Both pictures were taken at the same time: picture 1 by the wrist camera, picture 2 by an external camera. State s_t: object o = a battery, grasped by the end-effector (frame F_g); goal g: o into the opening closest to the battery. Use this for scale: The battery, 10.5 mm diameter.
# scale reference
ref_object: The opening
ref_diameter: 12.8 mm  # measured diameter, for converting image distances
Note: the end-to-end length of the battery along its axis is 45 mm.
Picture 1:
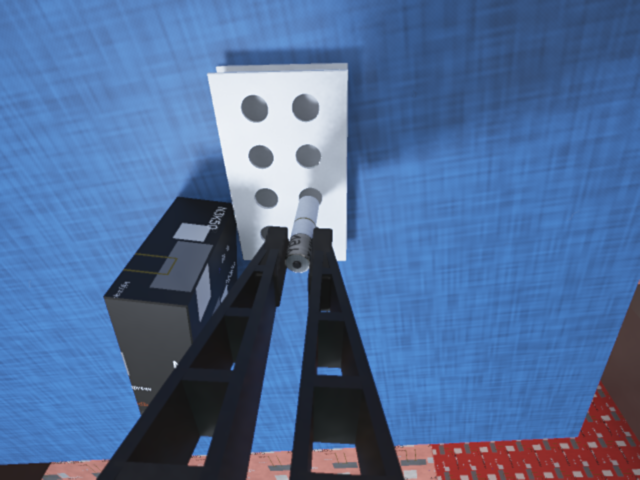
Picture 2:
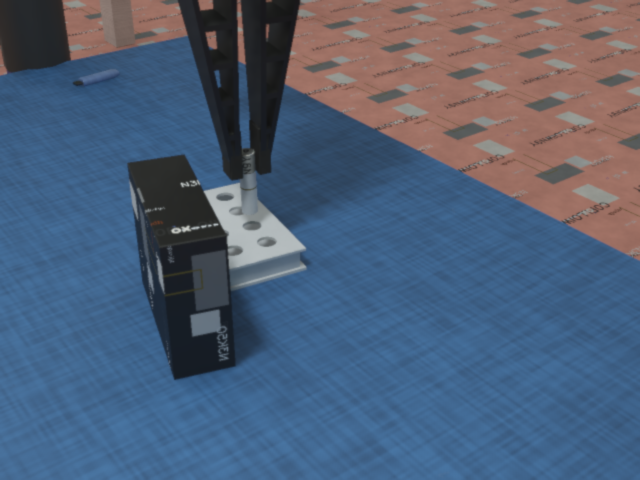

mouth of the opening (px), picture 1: (310, 198)
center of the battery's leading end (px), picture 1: (308, 204)
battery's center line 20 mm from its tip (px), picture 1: (304, 228)
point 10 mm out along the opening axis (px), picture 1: (309, 208)
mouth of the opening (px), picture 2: (252, 225)
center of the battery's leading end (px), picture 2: (250, 211)
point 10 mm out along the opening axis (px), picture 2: (251, 212)
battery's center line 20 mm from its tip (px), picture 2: (248, 184)
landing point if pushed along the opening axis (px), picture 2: (250, 224)
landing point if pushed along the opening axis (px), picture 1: (310, 194)

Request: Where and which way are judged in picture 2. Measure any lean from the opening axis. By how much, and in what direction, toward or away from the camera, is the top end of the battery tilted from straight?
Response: 3° toward the camera

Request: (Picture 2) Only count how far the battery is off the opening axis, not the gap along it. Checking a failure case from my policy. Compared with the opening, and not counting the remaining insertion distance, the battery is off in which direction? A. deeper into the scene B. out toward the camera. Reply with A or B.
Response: A

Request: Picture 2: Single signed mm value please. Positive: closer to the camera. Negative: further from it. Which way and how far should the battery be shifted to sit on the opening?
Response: 2.0

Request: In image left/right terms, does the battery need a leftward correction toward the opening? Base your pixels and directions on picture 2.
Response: No

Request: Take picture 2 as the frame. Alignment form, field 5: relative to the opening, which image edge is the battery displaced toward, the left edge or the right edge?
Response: Left edge

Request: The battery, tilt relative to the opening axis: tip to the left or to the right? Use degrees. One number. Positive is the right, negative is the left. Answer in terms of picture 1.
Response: 2

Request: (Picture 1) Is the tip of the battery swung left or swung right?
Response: It's swung right.
